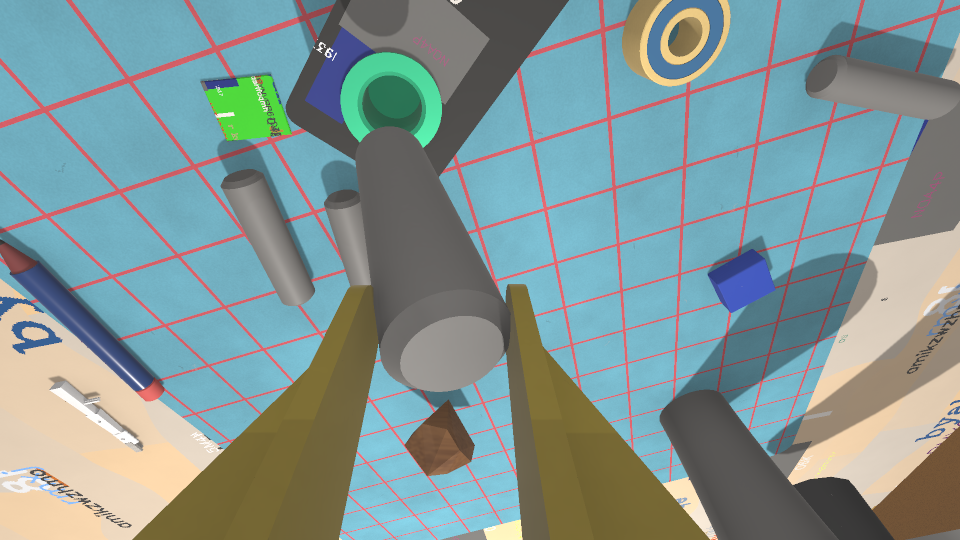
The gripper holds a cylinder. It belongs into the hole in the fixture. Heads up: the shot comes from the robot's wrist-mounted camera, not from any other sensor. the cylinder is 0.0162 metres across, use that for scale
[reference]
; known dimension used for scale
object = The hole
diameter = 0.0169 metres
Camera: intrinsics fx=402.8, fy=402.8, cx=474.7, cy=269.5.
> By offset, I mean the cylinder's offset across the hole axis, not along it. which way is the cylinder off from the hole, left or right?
right
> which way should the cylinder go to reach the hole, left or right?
left
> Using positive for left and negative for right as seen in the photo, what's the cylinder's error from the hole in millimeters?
-1.4 mm
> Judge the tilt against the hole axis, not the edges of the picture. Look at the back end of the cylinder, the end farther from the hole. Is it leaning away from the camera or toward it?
Toward it
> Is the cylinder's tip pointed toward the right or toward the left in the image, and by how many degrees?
Toward the left, 9°
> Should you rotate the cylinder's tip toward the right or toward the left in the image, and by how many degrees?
Toward the right, 9°
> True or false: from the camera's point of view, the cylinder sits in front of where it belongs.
False
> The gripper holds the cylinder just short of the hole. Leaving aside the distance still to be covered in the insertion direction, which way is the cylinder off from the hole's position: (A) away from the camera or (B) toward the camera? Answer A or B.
A
